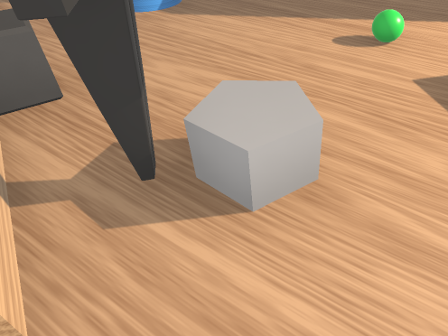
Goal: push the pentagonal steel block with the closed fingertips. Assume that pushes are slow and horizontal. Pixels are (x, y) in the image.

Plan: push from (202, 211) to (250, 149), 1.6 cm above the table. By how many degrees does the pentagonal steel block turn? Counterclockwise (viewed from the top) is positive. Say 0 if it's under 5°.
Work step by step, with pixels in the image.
In the image, it goes mostly up.
The center of mass is at (256, 138). Projected to the push's height, it's at (257, 143).
The push's line passes through the center of mass.
Pushing up, through the center of mass, slides it with almost no turn.
Answer: 0
